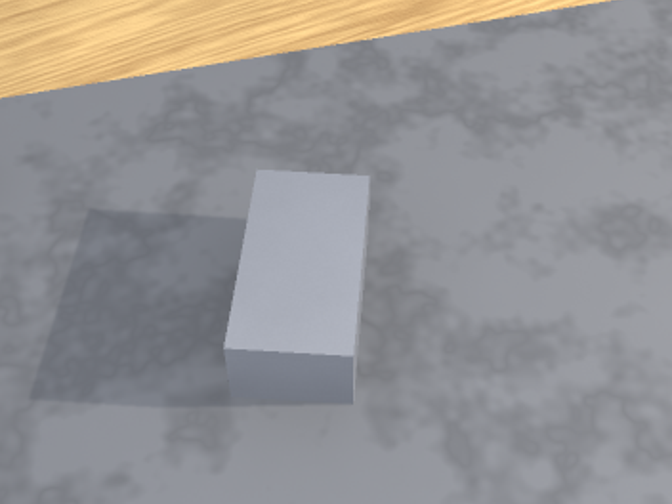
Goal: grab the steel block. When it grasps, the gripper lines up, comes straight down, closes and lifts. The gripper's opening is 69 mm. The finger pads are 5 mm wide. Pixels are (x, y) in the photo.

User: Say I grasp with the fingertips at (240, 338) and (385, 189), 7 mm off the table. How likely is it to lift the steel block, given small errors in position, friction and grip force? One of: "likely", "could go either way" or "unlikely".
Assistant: unlikely
